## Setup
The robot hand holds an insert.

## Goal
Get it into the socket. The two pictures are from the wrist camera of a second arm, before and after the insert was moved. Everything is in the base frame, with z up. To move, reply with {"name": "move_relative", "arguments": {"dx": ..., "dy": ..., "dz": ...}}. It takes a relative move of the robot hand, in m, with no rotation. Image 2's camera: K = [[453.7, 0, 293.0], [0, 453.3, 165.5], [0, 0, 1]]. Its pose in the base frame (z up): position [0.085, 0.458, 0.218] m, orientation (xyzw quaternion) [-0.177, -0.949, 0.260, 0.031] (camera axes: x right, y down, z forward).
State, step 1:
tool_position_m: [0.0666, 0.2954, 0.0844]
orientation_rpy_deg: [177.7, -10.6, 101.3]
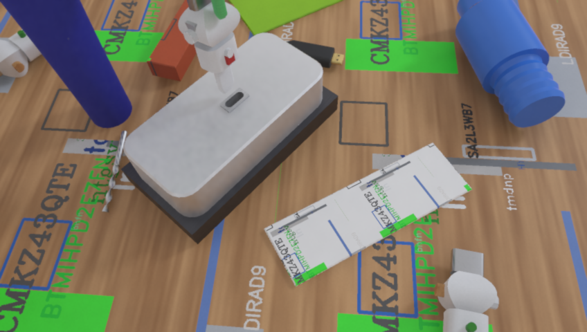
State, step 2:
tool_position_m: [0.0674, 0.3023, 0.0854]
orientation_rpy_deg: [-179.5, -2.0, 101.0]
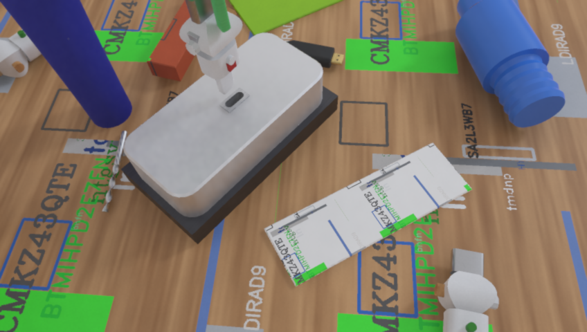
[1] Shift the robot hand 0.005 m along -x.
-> {"name": "move_relative", "arguments": {"dx": -0.0050, "dy": 0.0000, "dz": 0.0000}}
